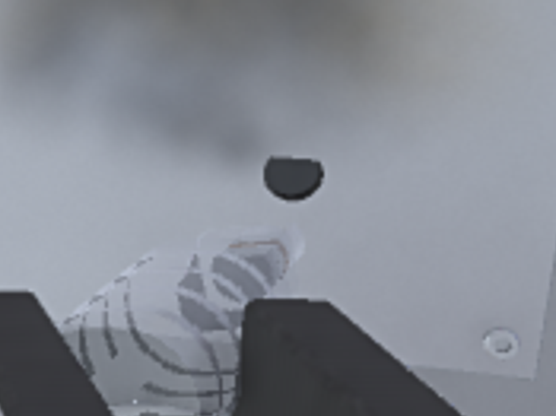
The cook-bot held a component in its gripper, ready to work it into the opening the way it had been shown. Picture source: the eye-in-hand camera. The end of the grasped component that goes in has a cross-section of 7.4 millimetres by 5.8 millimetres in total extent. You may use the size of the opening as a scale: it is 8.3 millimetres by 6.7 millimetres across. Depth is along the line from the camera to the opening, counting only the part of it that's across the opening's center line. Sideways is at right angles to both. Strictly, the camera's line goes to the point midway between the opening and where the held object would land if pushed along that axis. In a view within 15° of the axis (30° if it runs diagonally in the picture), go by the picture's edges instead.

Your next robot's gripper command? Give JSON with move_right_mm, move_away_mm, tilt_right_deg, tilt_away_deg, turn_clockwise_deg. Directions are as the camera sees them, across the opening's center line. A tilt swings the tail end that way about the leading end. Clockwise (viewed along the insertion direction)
{"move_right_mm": 5.7, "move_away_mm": -0.2, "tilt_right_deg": 17, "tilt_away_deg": 10, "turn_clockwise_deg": 17}
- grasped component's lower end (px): x=275, y=240
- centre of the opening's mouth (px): x=293, y=174
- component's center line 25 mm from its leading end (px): x=224, y=290
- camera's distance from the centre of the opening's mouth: 24.8 cm
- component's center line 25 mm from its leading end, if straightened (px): x=300, y=303
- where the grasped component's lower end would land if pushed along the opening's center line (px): x=255, y=190
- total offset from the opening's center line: 5.7 mm
